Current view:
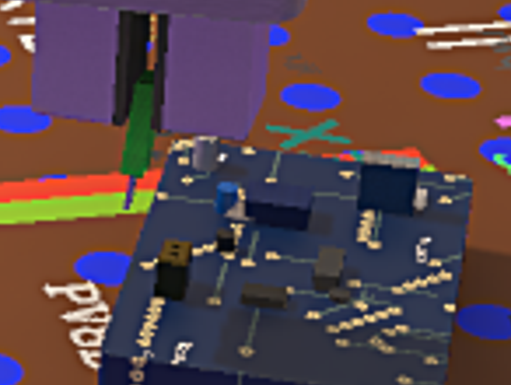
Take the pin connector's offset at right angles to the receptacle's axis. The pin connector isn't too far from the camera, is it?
No, it isn't.
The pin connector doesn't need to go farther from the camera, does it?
Yes, it does.
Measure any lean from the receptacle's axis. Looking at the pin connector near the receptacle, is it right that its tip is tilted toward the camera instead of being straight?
Yes
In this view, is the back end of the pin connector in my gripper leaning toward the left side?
No
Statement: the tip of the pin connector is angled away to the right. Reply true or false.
false
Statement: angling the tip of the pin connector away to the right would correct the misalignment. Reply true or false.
true
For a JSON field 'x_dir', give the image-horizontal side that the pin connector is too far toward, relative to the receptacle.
left
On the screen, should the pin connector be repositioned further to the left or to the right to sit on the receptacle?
It should be repositioned further to the right.
